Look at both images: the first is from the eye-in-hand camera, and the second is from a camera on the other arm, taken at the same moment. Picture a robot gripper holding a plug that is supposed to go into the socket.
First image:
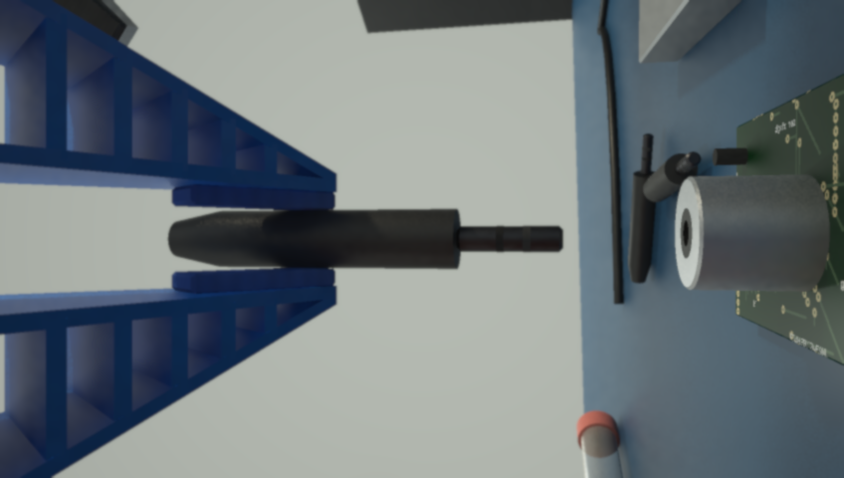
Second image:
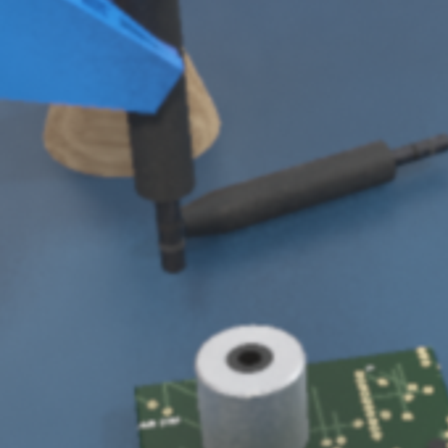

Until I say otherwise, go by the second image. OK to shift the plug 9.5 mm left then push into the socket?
No. That move goes the wrong way. Shift the plug 9.5 mm right. Then push it straight in.
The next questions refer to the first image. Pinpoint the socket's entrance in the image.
[686, 233]
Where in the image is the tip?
[563, 239]
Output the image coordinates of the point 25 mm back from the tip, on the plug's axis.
[378, 239]
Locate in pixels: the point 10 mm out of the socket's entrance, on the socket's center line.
[612, 233]
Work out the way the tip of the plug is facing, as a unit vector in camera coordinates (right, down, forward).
[0.98, 0.00, -0.19]
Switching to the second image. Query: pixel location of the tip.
[174, 269]
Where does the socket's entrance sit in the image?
[249, 358]
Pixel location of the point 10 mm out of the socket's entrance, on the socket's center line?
[245, 303]
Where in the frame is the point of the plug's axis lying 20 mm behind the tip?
[161, 147]
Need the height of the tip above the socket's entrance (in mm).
17.2
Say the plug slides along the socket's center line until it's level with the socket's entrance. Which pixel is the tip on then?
[184, 364]
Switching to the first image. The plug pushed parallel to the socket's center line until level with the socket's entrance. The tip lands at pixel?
[703, 239]
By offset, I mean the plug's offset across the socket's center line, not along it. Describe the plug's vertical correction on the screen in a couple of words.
Move it up
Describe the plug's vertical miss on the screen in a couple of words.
Too far down
